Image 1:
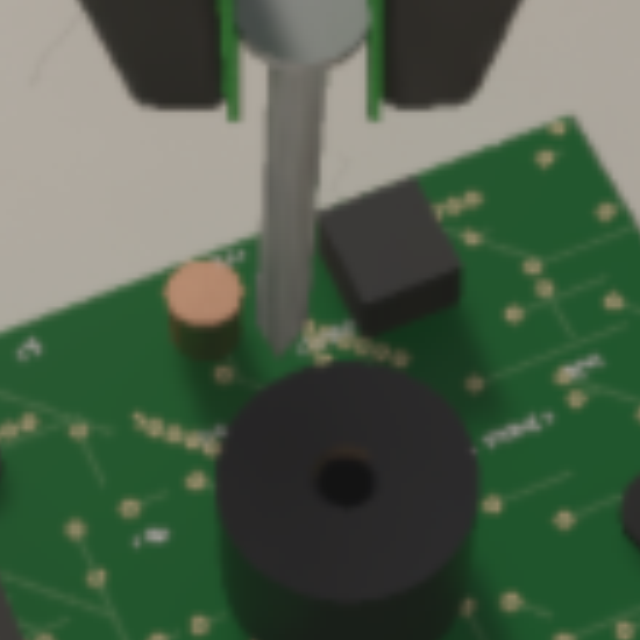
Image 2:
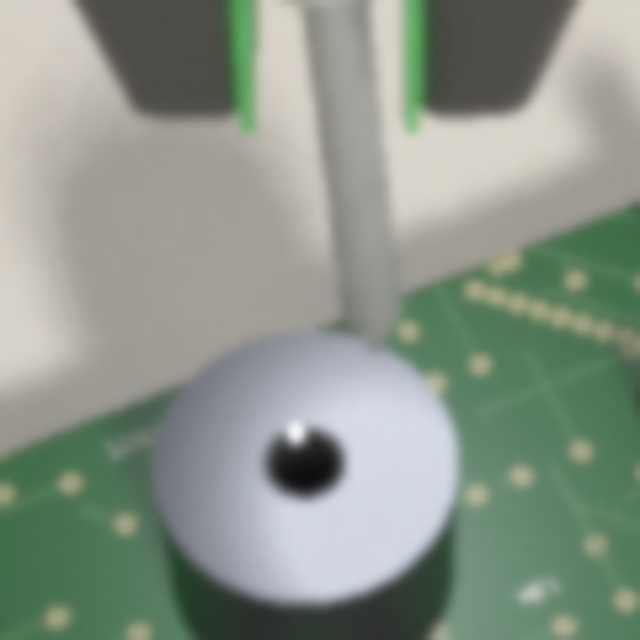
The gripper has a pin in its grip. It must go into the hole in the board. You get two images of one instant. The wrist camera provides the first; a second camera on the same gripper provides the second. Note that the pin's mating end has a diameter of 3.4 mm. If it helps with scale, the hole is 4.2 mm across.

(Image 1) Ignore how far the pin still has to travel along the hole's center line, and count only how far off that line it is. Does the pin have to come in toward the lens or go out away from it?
in
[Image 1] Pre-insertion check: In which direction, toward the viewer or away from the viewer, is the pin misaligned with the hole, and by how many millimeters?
Away from the viewer, 1 mm
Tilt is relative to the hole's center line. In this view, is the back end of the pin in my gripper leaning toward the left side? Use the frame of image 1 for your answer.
No
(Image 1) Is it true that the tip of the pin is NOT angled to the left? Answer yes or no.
no
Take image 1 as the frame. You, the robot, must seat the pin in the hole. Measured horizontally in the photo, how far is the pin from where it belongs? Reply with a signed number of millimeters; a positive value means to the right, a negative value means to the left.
-5 mm
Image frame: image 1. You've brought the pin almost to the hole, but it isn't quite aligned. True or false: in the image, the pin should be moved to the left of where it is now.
False
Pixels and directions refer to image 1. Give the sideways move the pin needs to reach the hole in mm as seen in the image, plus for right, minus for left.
+5 mm
